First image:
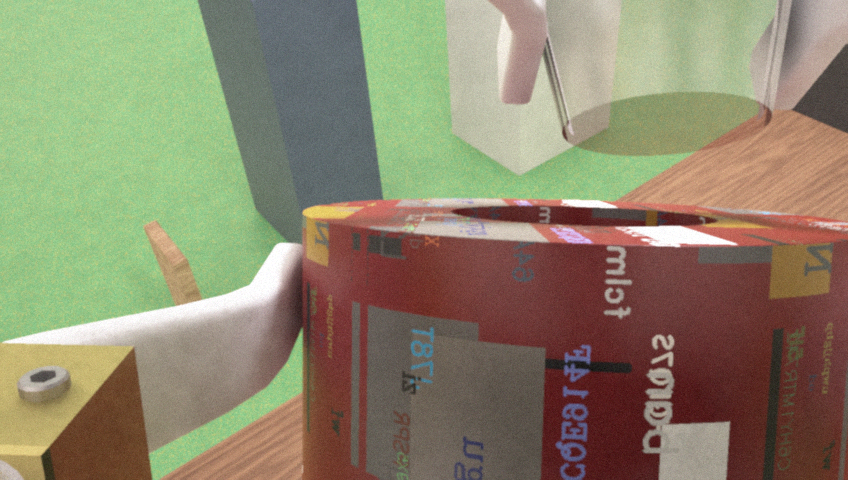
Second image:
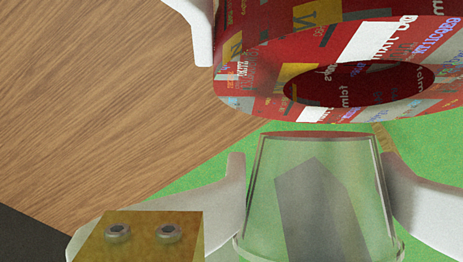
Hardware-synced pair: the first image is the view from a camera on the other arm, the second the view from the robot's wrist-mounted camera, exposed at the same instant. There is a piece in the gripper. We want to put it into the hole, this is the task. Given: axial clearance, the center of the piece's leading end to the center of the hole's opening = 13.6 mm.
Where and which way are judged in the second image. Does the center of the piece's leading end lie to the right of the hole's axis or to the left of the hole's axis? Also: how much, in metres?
left, 0.011 m

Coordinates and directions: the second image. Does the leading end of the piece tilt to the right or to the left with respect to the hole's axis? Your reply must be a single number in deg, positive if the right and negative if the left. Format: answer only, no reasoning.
3

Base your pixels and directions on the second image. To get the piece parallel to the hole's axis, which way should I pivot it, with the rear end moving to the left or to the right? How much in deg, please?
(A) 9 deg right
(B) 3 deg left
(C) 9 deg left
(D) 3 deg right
D

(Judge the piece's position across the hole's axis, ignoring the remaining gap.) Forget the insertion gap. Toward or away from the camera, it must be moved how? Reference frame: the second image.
Away from the camera

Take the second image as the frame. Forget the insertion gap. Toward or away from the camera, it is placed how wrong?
Too much toward the camera

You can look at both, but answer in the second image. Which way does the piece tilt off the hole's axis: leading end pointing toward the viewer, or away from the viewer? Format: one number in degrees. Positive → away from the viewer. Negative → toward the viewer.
-16

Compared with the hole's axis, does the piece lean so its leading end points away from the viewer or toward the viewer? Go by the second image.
toward

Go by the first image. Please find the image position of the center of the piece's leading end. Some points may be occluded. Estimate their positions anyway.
[662, 128]

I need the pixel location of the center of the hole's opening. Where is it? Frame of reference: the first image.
[579, 214]

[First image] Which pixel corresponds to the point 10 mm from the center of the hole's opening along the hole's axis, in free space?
[582, 150]

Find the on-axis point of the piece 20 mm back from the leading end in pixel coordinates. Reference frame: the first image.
[657, 6]

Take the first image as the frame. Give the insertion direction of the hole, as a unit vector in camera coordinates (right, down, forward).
[-0.02, 0.99, 0.11]

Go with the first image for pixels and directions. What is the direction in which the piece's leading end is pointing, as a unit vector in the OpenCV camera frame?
[-0.01, 0.98, -0.18]

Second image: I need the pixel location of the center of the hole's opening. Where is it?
[355, 87]

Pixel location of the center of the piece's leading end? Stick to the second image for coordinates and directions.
[316, 133]

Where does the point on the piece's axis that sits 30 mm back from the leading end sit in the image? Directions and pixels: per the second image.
[315, 242]

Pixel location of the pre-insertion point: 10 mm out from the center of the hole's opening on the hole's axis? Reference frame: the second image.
[357, 122]

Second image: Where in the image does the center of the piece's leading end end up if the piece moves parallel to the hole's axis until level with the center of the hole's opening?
[314, 85]

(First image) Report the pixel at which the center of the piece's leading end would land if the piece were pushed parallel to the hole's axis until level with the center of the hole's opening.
[658, 216]
